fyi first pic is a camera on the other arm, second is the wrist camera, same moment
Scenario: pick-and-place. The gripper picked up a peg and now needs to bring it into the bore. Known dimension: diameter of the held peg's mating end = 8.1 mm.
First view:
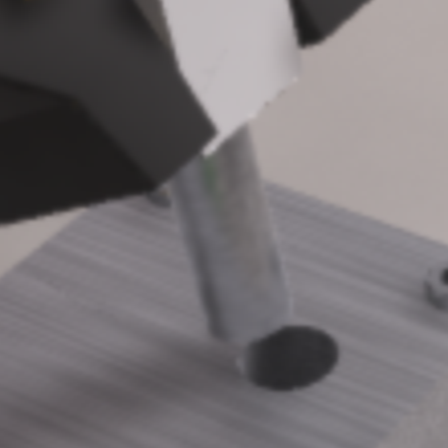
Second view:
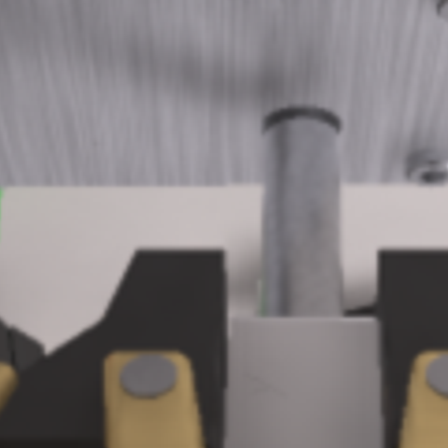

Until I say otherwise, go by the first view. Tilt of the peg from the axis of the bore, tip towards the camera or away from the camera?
towards
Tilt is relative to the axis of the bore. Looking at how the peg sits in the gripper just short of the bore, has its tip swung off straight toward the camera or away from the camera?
Its tip has swung 2.4° toward the camera.
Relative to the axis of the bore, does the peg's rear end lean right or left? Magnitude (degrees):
5.0 degrees left
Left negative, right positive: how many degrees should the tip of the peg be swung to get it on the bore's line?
-5.0°
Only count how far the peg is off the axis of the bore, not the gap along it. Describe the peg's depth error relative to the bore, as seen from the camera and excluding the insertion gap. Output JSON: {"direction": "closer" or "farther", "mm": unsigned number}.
{"direction": "farther", "mm": 2.5}
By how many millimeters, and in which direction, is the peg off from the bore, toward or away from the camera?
2.5 mm away from the camera
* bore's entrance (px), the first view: (289, 357)
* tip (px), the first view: (249, 313)
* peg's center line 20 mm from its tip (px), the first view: (201, 131)
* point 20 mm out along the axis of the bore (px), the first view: (264, 180)
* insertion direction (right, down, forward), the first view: [-0.01, 0.81, 0.58]
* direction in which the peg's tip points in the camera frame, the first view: [0.09, 0.82, 0.57]
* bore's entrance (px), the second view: (300, 126)
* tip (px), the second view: (301, 140)
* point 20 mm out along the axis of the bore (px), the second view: (305, 305)
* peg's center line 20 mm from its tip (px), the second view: (301, 318)
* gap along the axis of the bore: 3.7 mm
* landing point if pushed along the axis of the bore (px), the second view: (300, 109)
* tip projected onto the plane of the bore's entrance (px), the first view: (254, 344)
